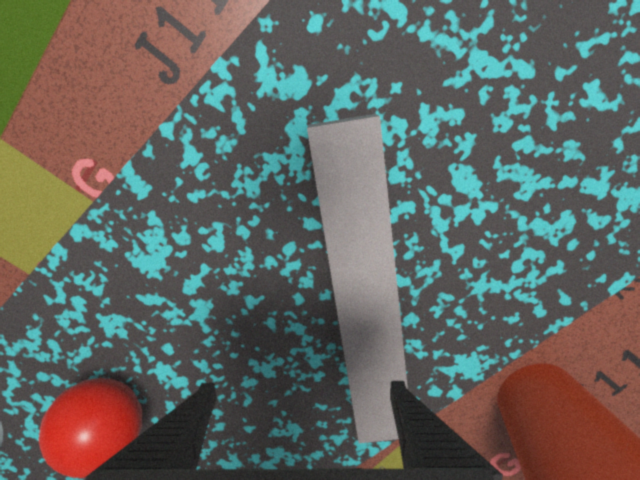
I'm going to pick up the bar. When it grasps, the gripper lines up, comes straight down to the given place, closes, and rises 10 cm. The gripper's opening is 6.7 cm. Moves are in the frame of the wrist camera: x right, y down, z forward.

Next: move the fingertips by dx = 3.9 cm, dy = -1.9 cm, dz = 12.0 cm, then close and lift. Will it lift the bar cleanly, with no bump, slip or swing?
Yes
